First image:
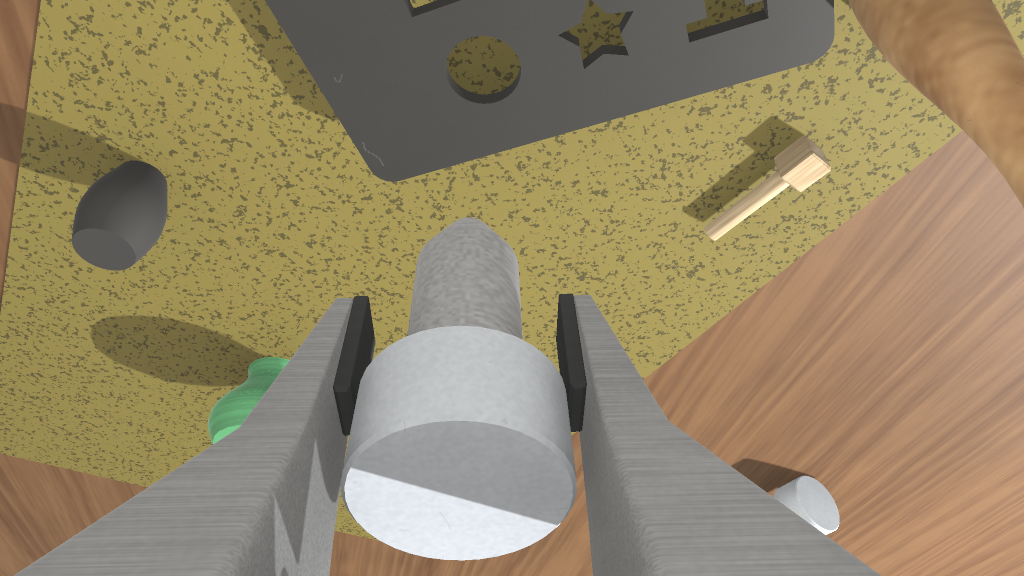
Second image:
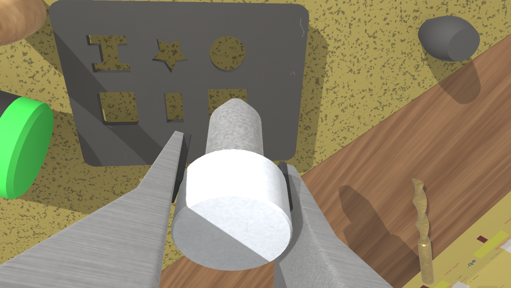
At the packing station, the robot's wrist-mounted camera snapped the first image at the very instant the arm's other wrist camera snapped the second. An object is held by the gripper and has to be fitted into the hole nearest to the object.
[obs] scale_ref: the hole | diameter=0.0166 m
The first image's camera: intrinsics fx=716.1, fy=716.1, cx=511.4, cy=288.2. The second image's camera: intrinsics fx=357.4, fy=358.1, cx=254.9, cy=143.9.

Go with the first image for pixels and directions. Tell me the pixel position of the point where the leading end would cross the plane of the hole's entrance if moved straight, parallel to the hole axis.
(478,62)
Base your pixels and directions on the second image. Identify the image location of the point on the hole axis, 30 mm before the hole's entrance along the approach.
(231,76)
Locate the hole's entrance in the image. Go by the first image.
(483,71)
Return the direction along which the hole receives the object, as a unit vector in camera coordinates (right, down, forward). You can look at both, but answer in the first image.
[0.00, -0.74, 0.67]
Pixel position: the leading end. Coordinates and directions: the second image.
(236,107)
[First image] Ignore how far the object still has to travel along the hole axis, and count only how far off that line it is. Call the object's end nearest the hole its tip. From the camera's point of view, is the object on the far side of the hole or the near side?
The near side
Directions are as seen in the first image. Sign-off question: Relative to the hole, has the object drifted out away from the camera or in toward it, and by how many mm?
In toward the camera, 2.0 mm
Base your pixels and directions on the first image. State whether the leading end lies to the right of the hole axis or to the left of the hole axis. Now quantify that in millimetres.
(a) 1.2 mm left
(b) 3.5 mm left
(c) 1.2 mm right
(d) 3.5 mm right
a
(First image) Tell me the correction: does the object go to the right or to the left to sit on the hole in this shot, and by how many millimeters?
To the right, 1.2 millimeters
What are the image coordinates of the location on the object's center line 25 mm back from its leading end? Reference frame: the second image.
(234,157)
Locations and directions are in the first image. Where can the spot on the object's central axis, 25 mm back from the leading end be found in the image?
(465,336)
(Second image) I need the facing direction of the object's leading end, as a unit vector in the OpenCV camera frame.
[-0.03, -0.61, 0.79]
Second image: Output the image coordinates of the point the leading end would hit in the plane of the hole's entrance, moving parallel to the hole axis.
(228,59)
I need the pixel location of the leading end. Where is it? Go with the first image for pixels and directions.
(469,235)
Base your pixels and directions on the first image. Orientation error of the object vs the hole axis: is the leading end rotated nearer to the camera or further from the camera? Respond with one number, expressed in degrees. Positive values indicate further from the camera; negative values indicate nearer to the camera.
+10
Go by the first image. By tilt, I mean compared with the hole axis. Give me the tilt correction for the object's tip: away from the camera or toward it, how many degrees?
Toward the camera, 10°
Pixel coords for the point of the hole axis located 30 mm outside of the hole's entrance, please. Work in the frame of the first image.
(479,154)
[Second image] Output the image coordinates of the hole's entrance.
(227,54)
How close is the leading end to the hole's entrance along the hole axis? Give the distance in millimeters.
54.8 mm
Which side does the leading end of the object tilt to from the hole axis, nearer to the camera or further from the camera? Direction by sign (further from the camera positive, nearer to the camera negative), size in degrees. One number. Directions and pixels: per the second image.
-8
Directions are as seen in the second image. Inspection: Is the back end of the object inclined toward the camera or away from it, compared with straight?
The back end is inclined 8° away from the camera.
